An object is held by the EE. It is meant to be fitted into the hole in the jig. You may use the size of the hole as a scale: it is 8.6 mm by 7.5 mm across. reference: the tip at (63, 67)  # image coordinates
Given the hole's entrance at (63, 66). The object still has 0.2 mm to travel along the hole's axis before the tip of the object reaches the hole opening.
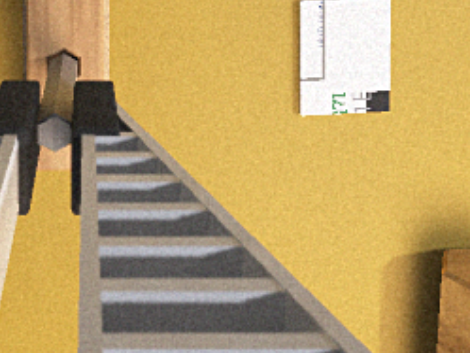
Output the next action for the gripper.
It's lined up and straight, so push it straight in.
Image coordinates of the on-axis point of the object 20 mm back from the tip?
(60, 92)
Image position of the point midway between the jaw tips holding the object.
(57, 115)
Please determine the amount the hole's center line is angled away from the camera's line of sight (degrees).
16
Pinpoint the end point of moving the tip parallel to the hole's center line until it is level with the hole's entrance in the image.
(63, 67)
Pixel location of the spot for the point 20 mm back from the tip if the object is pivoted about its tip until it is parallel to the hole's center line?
(60, 92)
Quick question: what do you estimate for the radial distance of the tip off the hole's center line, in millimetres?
0
